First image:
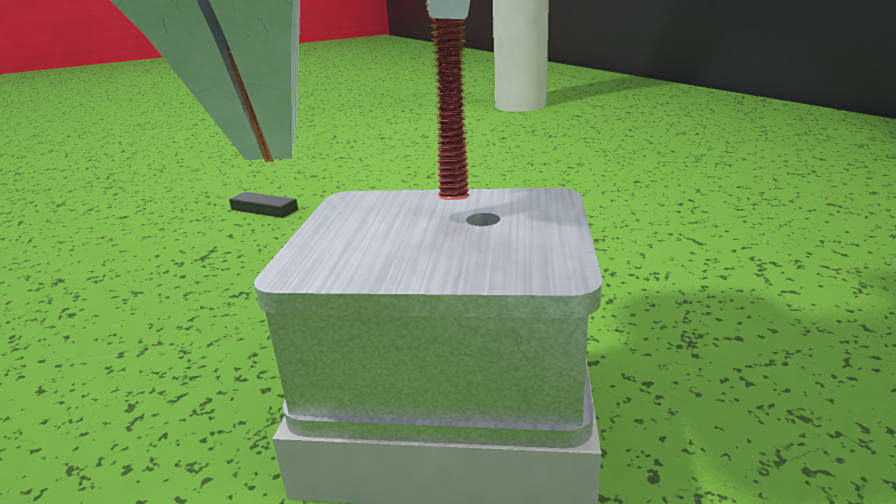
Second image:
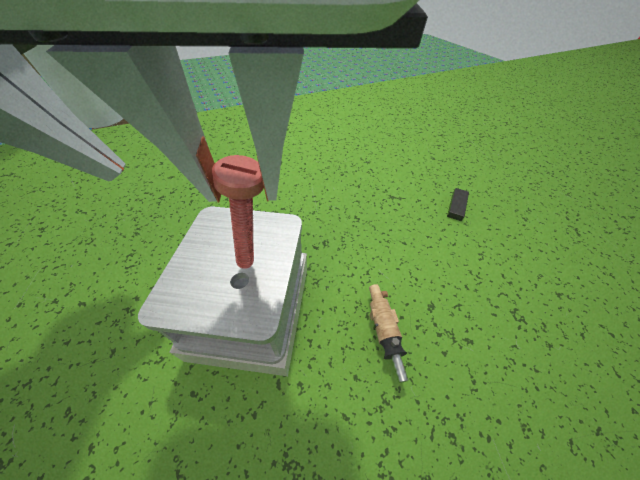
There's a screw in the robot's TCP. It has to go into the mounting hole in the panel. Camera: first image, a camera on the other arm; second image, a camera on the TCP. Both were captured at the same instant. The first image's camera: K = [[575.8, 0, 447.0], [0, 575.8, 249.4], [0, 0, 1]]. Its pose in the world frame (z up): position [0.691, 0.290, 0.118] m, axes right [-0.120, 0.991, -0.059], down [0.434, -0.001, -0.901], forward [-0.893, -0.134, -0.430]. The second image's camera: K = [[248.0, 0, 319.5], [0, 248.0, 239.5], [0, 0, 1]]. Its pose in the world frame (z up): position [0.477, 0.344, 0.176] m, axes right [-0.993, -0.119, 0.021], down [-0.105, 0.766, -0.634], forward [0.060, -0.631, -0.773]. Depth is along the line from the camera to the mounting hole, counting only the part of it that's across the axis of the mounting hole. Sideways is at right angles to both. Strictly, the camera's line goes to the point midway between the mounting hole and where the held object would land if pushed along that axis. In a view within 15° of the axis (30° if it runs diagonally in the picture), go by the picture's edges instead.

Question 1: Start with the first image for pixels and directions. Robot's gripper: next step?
Tilt the screw's upper end 10.3 degrees toward the viewer, pivoting on its lower end. Move the screw 9 mm to the right and 3 mm toward the viewer. Then slide it straight in.
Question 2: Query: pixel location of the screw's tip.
[453, 197]
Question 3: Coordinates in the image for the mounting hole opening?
[483, 219]
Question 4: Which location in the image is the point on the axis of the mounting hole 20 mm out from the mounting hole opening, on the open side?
[480, 155]
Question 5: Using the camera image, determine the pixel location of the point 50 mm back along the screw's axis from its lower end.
[448, 22]
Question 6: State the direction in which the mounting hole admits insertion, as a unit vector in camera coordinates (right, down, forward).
[0.06, 0.90, 0.43]
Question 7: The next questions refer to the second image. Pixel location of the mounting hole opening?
[239, 280]
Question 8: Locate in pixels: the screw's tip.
[244, 261]
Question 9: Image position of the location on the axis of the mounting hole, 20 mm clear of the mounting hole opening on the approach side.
[230, 260]
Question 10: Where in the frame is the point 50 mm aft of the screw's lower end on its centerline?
[240, 197]
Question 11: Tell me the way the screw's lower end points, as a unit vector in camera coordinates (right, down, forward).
[-0.20, 0.60, 0.77]
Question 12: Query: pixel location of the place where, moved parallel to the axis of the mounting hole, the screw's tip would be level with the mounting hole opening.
[247, 268]
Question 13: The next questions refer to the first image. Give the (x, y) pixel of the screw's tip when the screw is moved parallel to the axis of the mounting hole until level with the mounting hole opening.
[455, 217]
